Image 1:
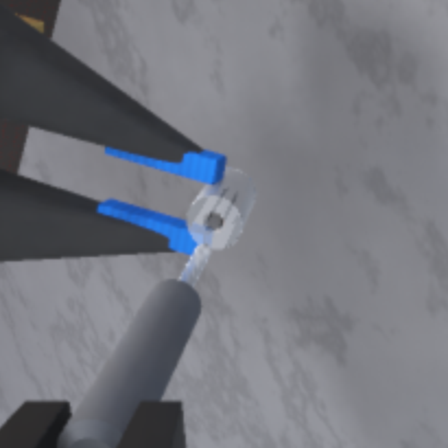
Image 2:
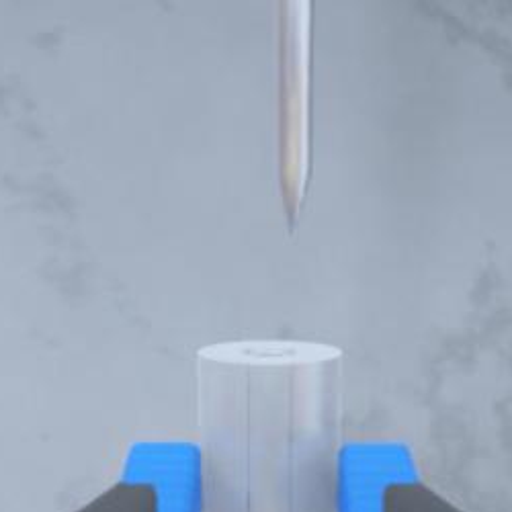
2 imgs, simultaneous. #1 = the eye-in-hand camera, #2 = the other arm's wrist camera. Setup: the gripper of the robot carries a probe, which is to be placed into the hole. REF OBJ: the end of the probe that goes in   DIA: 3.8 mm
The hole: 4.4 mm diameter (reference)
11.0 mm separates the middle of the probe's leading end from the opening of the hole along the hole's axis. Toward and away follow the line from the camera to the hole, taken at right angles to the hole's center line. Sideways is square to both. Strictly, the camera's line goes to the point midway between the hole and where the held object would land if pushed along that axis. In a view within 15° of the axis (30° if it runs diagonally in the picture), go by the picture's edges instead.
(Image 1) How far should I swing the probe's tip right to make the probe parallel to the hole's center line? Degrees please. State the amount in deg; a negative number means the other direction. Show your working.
Tip at [207, 243]
50 mm back along its center line: [164, 322]
If it were straight, that would be at [164, 322]
The difference has a component of 0.0 px right
At about 5.16 px/mm, that's 0.0 / 5.16 = 0.0 mm
Its tail end leans asin(0.0 / 50) = 0° that way
Final answer: 0
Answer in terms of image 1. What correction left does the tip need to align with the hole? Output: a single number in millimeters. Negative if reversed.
0.9
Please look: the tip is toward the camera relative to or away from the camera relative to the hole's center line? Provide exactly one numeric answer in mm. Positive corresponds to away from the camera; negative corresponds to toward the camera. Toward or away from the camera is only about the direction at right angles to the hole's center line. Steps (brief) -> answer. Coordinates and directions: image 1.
Image 1: tip at [207, 243], hole at [214, 222]
Image 2: tip at [291, 236], hole at [269, 351]
Let g be the gap along the axis, d the offset away from image 1's camera, and s the offset to the right in image 1
s ≈ 0.9 mm
In image 1 it looks 5.4 mm out along the axis: 0.33 g + 0.94 d - 0.01 s = 5.4
In image 2 it looks 10.9 mm out along the axis: 0.99 g - 0.05 d + 0.16 s = 10.9
Solving: g = 11.0 mm, d = 1.9 mm
Final answer: 1.9
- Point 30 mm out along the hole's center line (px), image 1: [193, 261]
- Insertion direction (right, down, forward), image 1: [0.00, -0.41, 0.91]
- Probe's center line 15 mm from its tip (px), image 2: [292, 66]
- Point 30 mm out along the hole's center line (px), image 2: [270, 16]
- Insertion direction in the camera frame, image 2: [0.00, 0.95, 0.31]
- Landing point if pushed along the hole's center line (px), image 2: [290, 351]
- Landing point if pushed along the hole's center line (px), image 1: [214, 230]
